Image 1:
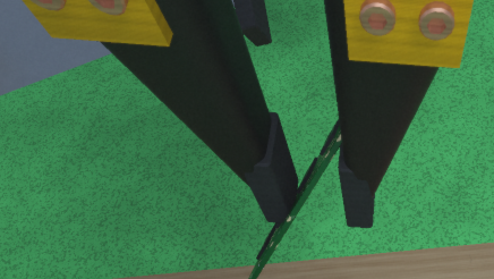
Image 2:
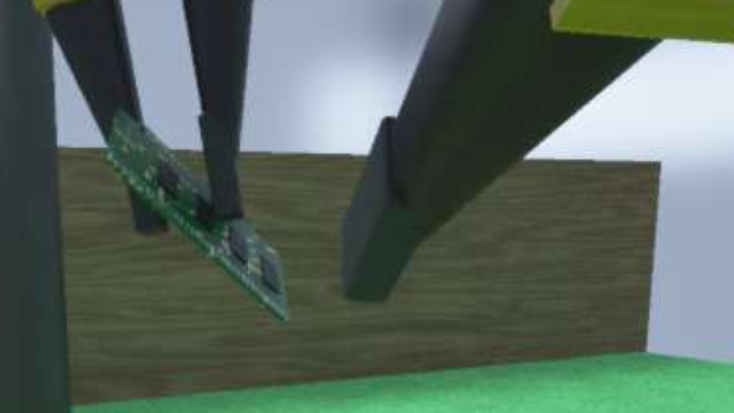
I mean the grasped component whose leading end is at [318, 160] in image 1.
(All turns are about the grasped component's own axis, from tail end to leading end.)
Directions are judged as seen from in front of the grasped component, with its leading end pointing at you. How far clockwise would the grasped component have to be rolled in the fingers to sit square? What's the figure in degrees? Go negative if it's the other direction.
31.9
